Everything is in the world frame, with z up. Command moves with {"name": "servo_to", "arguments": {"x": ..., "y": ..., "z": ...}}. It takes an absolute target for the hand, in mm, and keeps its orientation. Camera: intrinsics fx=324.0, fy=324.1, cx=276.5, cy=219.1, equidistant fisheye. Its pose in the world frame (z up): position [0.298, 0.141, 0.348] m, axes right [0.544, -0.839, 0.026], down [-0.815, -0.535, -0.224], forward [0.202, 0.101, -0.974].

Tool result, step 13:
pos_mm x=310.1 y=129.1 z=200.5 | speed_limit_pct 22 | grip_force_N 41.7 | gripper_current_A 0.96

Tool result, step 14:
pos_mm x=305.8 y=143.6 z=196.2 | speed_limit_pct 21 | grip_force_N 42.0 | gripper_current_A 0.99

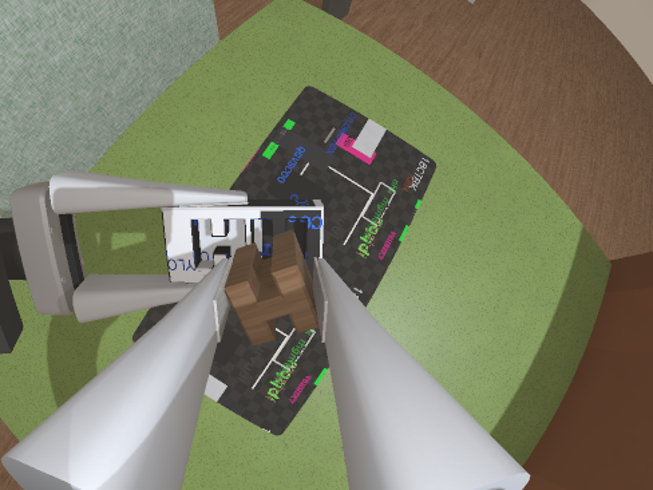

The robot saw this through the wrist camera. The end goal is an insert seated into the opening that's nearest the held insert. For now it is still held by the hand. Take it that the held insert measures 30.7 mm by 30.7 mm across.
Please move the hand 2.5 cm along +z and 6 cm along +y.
{"name": "servo_to", "arguments": {"x": 305.8, "y": 203.6, "z": 221.2}}
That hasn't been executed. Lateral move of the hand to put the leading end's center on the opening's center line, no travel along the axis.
{"name": "servo_to", "arguments": {"x": 308.0, "y": 142.8, "z": 197.1}}
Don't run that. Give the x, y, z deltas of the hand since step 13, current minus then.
x=-4.3 y=14.5 z=-4.3
